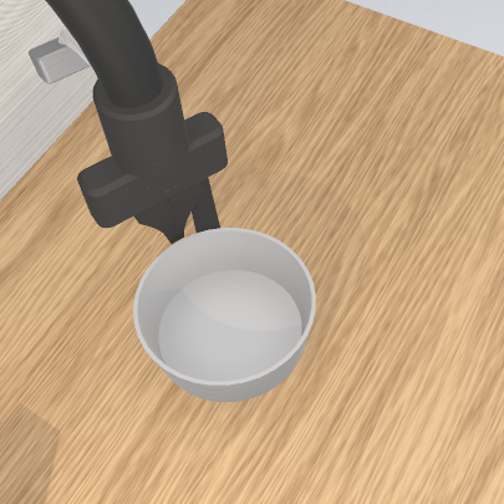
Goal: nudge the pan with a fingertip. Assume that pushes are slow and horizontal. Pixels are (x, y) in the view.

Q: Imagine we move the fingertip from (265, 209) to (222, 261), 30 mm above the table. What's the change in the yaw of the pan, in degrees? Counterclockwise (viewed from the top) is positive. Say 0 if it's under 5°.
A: 13
